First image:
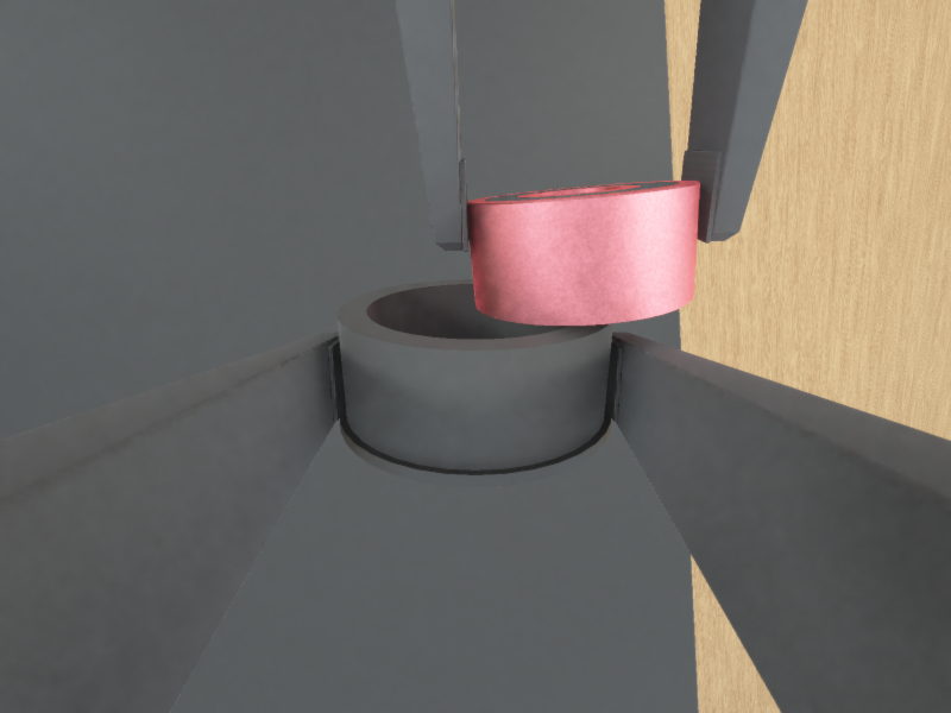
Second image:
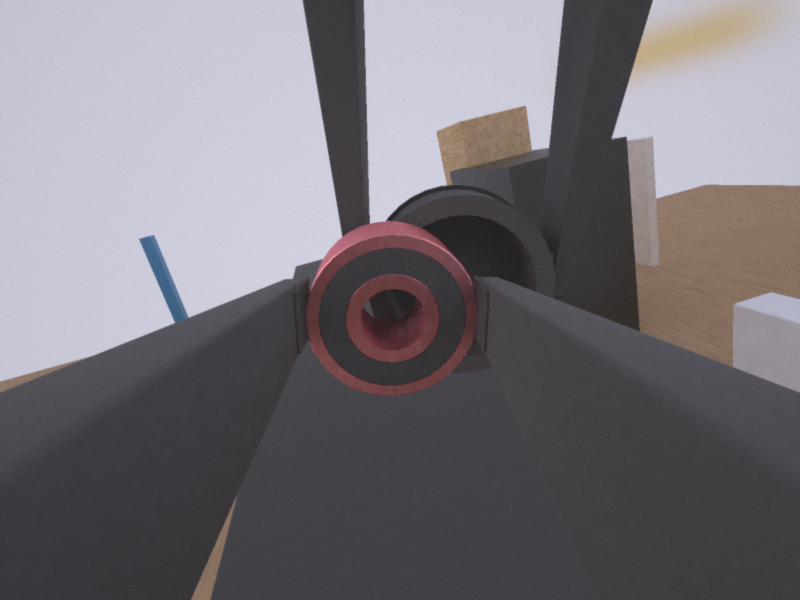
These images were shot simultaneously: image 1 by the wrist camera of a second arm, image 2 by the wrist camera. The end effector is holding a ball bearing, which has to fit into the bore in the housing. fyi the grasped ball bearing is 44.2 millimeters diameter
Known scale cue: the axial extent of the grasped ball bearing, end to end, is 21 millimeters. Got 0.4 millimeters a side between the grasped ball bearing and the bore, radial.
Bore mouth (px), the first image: (475, 306)
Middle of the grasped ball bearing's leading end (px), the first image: (579, 295)
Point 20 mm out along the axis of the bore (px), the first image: (475, 207)
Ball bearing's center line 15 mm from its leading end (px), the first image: (578, 222)
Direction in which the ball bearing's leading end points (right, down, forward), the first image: [0.09, 0.94, 0.33]
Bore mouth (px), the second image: (461, 290)
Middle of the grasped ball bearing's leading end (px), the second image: (388, 295)
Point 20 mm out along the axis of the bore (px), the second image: (470, 312)
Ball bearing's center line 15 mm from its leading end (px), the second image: (391, 312)
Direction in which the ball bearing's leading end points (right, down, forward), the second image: [-0.08, -0.32, 0.94]
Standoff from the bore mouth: 0.0021 m
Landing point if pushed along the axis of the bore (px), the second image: (389, 292)
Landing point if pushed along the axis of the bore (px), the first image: (579, 305)

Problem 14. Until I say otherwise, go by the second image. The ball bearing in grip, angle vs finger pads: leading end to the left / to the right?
Left

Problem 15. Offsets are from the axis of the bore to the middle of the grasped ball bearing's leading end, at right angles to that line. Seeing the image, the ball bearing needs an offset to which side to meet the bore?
The right

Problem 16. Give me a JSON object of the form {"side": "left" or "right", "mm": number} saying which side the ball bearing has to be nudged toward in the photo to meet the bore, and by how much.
{"side": "right", "mm": 21.9}

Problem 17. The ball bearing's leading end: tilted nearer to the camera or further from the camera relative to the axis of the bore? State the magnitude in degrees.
Nearer, 1°

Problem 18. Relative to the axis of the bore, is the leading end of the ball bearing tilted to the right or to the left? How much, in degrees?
Left, 5°

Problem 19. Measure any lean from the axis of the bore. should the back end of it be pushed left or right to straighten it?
left

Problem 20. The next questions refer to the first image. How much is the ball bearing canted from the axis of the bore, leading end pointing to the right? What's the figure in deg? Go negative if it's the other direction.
5

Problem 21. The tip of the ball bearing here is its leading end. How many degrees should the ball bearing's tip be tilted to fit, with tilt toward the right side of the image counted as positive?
-5°
